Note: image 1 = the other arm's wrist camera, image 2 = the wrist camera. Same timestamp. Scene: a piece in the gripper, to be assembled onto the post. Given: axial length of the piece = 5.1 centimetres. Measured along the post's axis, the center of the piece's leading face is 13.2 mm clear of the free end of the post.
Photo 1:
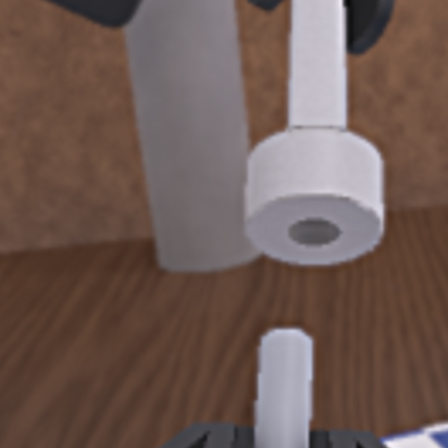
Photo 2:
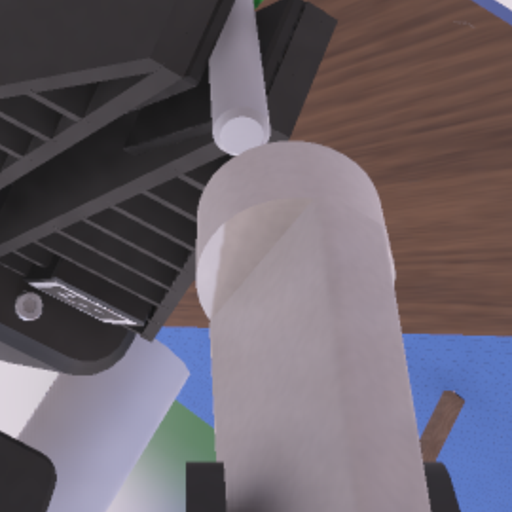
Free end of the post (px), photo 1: (287, 336)
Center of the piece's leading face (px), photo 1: (314, 232)
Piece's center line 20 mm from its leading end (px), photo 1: (315, 78)
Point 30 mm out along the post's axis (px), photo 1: (300, 88)
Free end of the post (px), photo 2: (241, 135)
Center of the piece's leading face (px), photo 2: (288, 217)
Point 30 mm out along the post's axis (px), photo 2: (264, 370)
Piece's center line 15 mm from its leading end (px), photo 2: (301, 342)
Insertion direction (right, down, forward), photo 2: [0.02, -0.46, 0.89]
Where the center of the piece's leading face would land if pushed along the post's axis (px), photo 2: (276, 130)
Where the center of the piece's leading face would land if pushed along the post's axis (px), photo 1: (309, 346)
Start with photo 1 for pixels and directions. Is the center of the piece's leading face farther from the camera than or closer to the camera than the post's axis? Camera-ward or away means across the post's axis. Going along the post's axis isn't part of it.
Farther
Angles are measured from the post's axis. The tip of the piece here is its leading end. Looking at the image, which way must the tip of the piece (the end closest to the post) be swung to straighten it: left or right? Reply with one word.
left
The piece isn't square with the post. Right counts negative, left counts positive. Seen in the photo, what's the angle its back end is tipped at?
2°
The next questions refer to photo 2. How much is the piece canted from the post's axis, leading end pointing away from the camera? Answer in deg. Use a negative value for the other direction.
1
